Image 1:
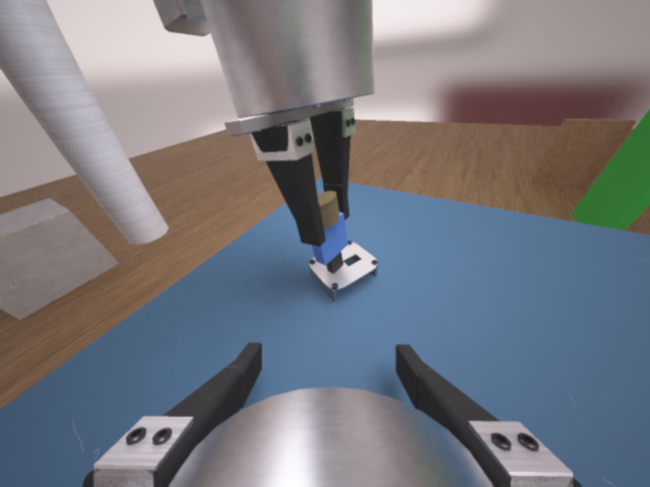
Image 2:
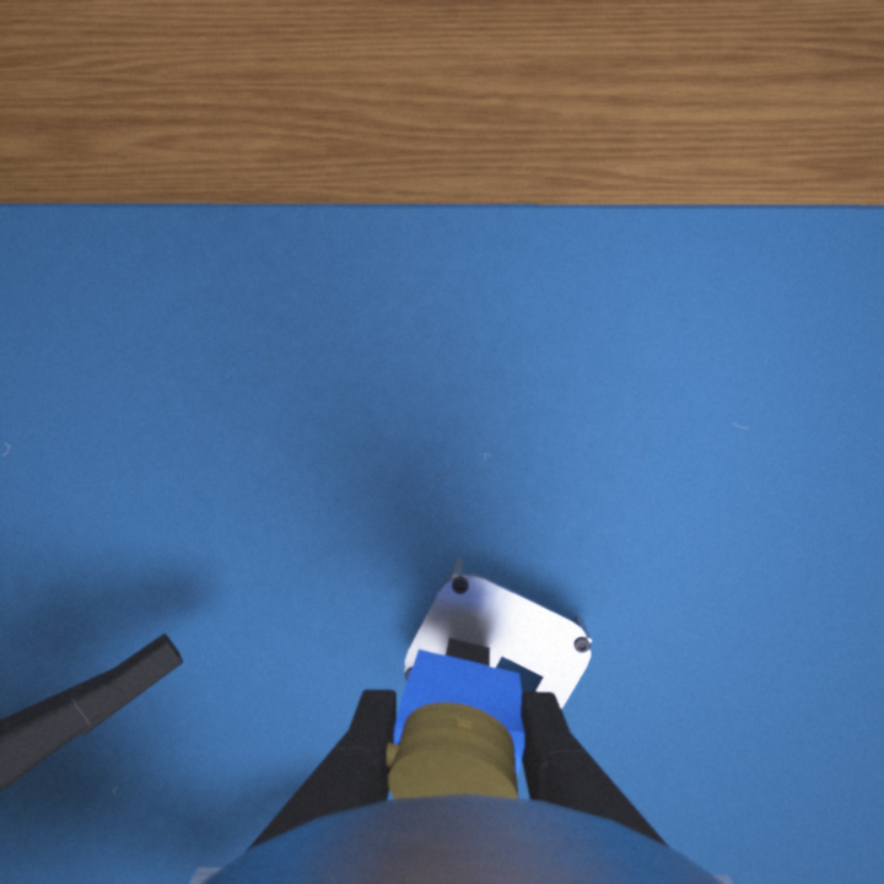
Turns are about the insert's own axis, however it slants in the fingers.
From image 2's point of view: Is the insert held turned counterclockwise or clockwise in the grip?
Clockwise

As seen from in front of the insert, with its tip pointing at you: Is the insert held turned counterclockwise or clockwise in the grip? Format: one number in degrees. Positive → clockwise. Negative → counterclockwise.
-12

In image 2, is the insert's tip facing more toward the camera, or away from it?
Away

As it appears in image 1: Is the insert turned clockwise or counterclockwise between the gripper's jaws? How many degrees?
12° clockwise
